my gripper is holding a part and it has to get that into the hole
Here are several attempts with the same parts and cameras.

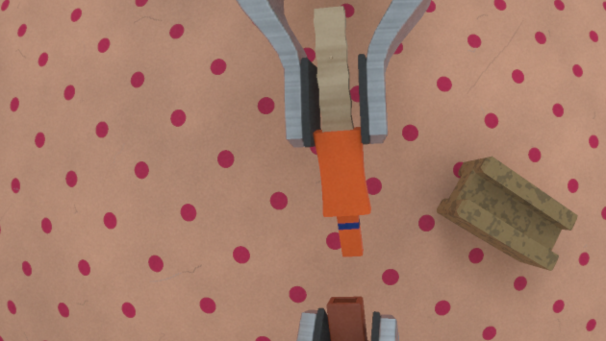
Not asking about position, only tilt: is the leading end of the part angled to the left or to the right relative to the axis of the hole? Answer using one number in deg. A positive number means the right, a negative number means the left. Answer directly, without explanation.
3

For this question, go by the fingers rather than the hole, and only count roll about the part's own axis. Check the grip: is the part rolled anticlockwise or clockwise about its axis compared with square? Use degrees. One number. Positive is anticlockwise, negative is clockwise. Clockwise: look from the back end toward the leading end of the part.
0
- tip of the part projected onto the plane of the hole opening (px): [357, 295]

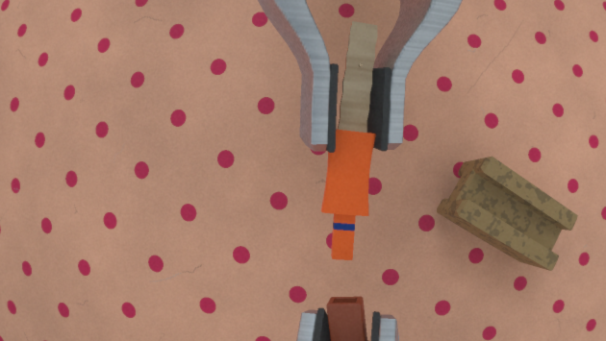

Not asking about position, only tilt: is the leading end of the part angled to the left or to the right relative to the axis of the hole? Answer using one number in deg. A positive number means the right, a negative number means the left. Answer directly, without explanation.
-8

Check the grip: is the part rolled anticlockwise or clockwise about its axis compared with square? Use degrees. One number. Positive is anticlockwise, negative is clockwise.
-11
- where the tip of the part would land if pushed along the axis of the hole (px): [345, 298]
